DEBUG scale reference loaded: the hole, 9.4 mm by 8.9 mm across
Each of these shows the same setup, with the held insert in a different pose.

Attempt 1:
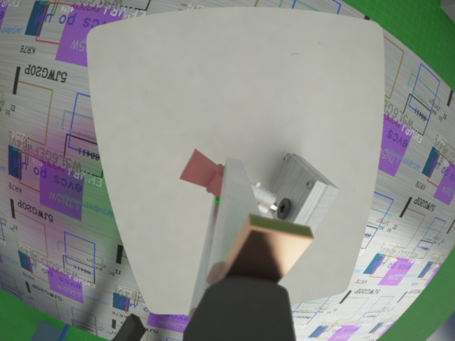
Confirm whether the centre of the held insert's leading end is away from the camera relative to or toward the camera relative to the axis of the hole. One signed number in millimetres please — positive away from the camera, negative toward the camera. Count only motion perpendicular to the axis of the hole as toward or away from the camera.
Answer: 2
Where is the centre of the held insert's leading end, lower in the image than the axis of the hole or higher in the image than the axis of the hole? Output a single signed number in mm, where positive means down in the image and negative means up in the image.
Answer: 2
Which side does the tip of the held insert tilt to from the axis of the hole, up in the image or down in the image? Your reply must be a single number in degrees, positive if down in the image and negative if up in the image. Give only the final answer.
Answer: 7
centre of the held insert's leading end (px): (274, 208)

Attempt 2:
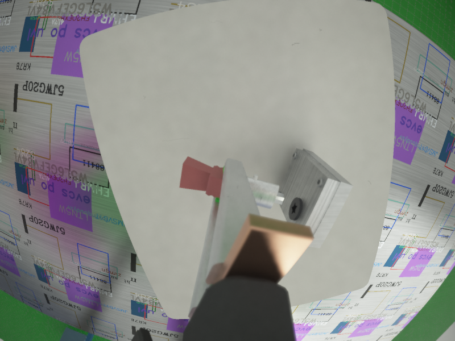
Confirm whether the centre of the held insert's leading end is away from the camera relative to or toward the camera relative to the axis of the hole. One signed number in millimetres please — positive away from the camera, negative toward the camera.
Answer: 3
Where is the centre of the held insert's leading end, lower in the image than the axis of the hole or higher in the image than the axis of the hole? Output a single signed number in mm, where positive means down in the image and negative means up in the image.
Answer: -4
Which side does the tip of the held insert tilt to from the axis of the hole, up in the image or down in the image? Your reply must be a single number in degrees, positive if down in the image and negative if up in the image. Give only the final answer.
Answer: 1
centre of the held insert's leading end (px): (282, 199)

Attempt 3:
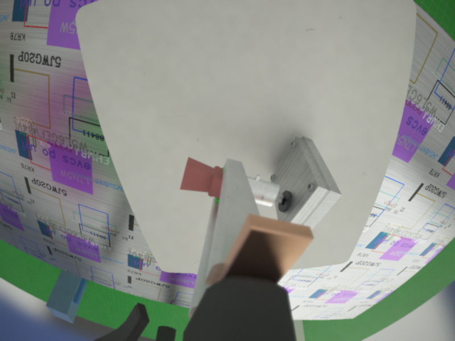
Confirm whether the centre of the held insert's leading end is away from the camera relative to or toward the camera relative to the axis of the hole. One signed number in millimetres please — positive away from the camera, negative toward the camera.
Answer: 0
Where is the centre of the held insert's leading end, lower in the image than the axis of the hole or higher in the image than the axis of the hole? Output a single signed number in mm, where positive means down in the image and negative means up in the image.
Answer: -1
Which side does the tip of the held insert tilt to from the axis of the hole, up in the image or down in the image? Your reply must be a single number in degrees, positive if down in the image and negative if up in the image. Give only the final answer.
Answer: -3
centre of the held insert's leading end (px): (281, 198)

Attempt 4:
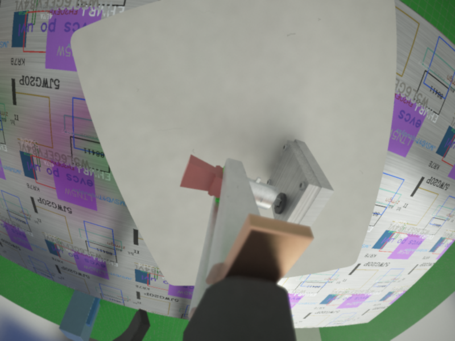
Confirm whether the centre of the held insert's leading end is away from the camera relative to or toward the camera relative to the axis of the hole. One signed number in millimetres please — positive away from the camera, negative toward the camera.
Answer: 0
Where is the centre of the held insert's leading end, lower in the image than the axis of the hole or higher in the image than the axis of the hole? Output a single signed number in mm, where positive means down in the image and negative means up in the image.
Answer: -1
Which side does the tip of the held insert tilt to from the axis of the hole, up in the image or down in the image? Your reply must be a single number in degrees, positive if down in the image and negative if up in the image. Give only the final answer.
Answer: 3
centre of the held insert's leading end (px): (278, 201)

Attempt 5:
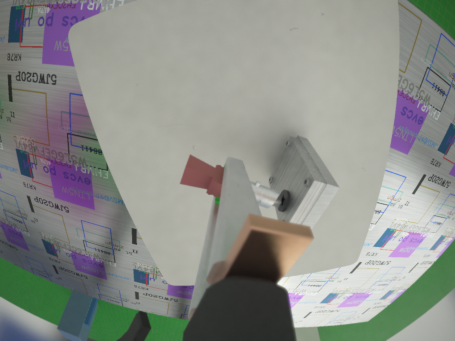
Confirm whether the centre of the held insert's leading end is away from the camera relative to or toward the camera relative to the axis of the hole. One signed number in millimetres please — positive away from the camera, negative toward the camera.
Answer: 2
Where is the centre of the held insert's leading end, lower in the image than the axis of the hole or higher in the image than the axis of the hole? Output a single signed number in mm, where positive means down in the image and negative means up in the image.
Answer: 2
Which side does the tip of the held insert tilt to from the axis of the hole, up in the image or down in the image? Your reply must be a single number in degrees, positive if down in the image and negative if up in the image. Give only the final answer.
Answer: 5
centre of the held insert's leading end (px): (279, 202)

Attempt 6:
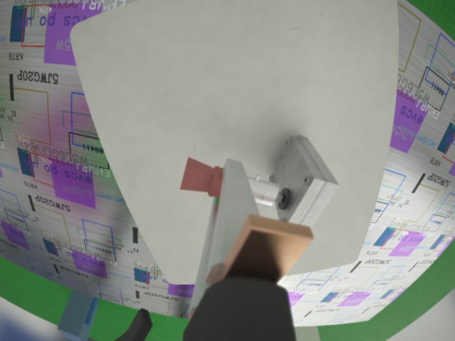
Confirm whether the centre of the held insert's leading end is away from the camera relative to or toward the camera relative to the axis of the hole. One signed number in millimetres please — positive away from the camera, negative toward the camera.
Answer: 0
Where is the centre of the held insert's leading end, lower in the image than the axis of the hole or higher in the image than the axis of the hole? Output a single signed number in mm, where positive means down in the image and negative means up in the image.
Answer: 0
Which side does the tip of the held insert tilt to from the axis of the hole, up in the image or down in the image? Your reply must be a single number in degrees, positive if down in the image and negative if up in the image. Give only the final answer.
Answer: 0
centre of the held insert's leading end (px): (281, 198)

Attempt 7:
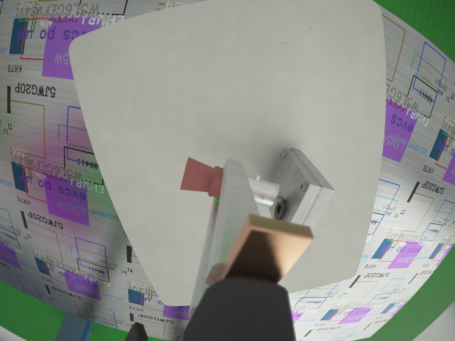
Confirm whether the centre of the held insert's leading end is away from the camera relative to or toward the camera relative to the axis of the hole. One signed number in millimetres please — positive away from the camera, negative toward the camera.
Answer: 0
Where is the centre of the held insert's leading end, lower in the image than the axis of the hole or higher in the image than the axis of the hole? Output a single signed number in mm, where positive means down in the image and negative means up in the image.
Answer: -8
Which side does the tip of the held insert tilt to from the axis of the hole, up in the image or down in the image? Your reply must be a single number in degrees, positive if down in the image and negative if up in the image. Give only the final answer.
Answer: 0
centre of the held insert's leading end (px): (281, 198)
